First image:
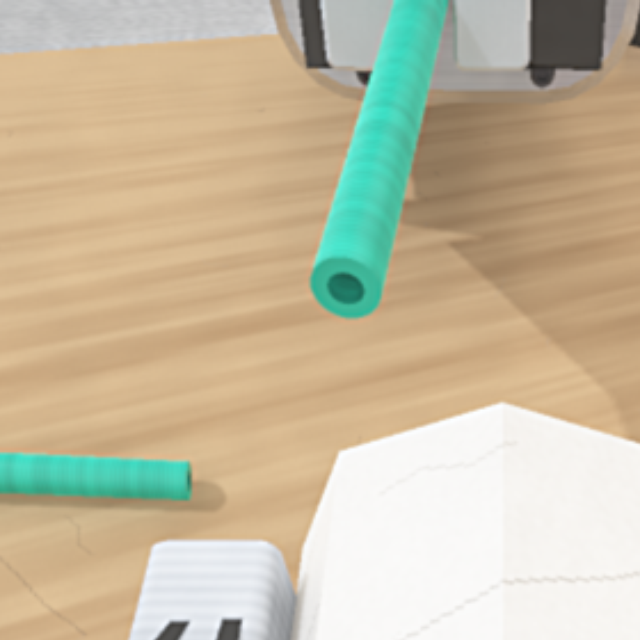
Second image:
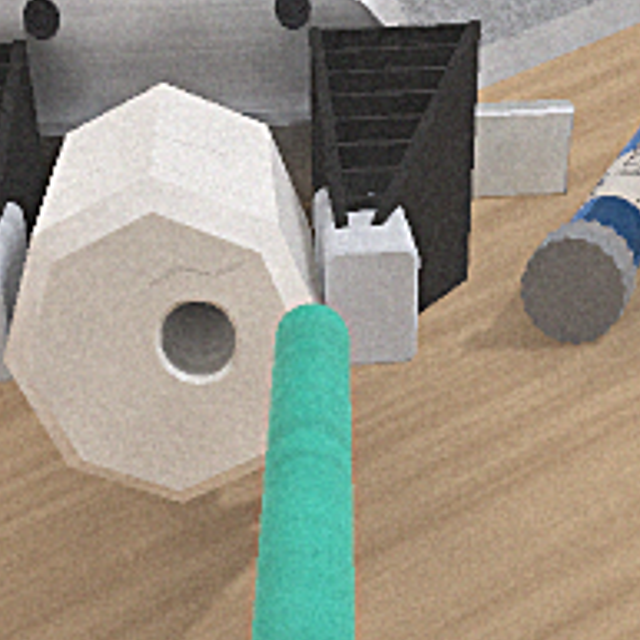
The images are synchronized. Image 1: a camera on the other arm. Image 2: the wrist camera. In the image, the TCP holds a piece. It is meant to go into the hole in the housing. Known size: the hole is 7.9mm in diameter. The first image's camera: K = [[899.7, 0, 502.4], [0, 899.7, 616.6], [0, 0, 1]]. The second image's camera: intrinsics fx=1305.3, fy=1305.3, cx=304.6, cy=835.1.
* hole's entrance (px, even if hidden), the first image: (463, 511)
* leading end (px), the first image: (345, 288)
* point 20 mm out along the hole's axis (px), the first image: (467, 351)
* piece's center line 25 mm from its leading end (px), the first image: (384, 143)
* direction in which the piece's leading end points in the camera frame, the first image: [-0.07, 0.83, -0.56]
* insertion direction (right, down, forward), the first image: [0.00, 0.85, -0.52]
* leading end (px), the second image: (312, 340)
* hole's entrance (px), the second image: (198, 341)
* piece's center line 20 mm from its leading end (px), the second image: (309, 448)
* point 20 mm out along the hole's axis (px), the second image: (195, 422)
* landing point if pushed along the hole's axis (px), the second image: (301, 265)
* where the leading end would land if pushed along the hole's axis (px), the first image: (322, 456)
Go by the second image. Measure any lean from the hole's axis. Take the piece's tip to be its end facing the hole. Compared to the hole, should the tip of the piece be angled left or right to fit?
Left.
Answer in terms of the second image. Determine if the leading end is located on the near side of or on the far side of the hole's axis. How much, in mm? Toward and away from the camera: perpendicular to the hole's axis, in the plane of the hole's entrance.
near side, 7.3 mm
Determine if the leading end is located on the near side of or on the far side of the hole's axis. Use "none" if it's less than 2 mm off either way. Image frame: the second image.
near side
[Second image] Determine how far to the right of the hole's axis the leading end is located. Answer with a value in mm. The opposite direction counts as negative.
10.9
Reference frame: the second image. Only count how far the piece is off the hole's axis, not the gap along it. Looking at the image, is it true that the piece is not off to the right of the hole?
No
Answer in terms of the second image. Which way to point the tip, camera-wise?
Away from the camera.
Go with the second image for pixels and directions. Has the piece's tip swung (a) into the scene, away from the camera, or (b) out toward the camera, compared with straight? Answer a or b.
b
